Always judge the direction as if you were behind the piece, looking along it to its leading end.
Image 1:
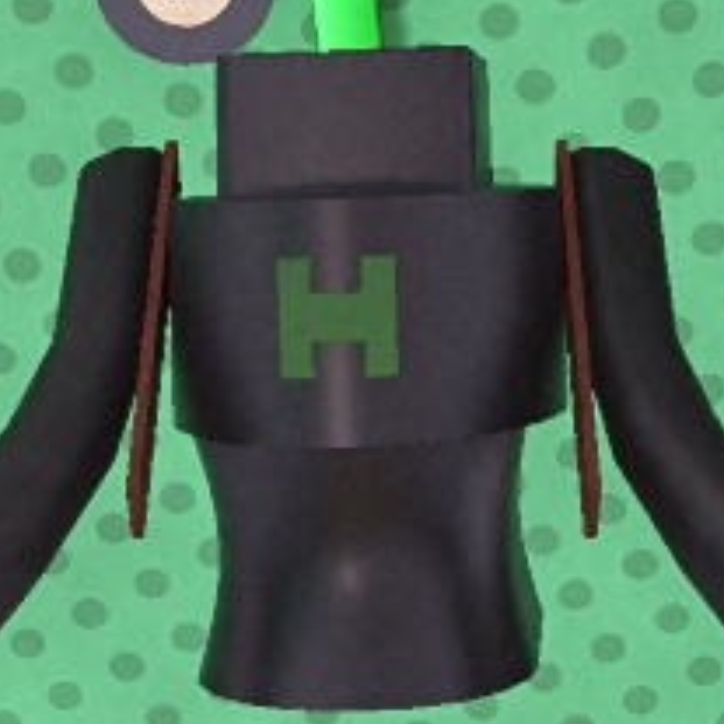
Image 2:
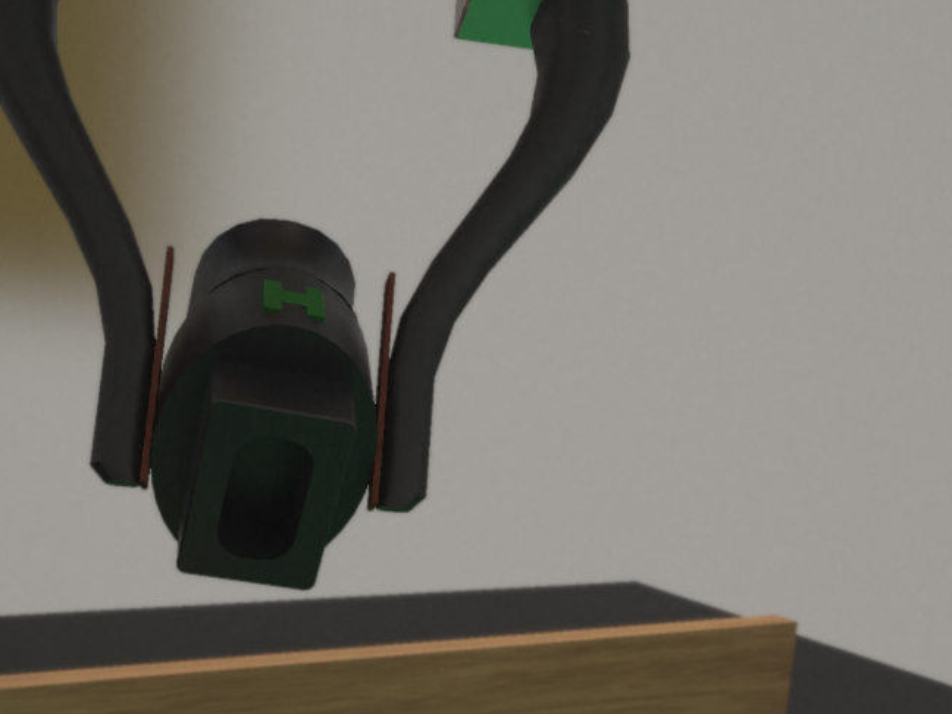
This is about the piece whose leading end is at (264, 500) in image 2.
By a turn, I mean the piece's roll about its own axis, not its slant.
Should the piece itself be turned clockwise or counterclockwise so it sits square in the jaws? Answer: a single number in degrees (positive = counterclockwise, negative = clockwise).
-5
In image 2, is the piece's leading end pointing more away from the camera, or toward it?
Toward
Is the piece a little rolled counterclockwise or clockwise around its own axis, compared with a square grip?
Counterclockwise
